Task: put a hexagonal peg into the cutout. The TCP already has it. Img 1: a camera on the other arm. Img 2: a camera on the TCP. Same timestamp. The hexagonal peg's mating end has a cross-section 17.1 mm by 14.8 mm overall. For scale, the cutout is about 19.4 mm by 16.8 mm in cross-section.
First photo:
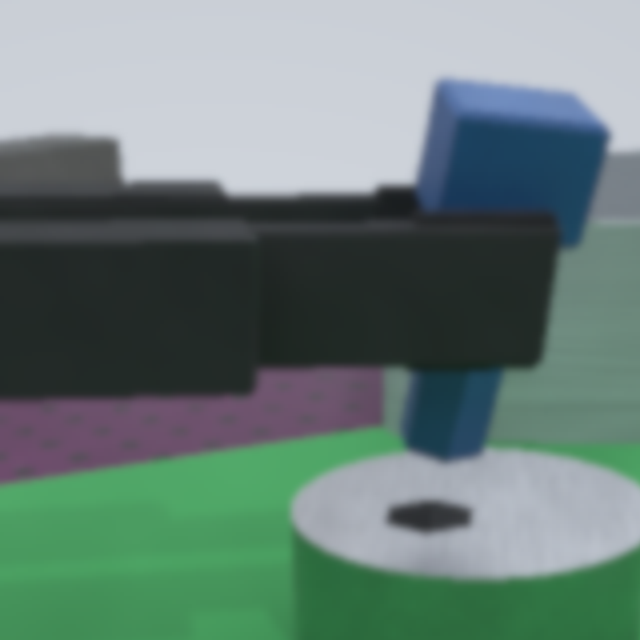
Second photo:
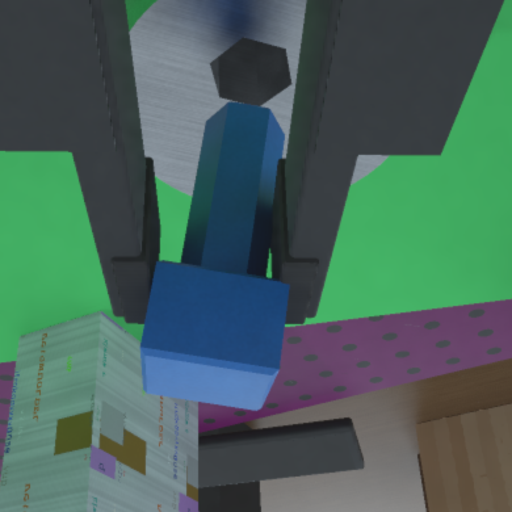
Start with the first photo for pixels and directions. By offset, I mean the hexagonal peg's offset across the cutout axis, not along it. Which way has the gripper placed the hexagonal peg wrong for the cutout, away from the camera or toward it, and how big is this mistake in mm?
Toward the camera, 1.4 mm.

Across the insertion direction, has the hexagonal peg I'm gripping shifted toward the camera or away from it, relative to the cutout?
It has shifted toward the camera.

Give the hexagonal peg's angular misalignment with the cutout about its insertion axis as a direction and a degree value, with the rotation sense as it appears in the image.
anticlockwise 12 deg

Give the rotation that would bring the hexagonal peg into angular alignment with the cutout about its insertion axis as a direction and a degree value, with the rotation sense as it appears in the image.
clockwise 12 deg

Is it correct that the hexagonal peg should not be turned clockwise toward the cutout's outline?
No

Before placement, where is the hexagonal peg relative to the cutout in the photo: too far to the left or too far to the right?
It's too far to the right.

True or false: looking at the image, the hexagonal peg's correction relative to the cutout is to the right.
False

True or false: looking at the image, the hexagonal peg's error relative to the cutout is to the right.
True

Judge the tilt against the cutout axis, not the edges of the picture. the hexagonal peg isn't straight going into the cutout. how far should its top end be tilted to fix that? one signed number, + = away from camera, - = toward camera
+7°

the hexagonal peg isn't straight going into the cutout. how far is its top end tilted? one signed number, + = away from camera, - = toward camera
-7°

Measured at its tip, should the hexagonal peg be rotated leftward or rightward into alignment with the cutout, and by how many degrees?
Rightward, 10°
